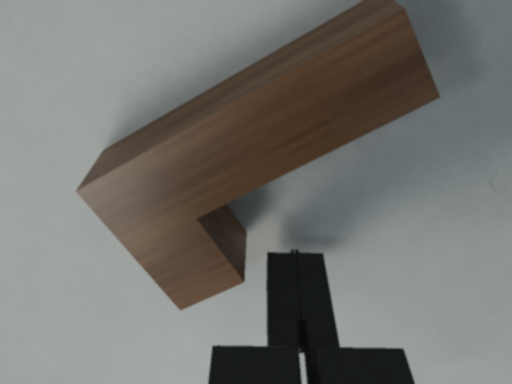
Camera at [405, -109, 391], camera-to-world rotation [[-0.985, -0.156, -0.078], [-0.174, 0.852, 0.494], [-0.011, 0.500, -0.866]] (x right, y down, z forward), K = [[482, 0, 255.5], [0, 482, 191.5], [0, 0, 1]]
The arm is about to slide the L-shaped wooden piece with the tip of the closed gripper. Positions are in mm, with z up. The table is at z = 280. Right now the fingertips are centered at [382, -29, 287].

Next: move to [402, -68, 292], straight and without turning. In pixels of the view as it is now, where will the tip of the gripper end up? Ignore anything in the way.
[245, 126]

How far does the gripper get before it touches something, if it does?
About 25 mm
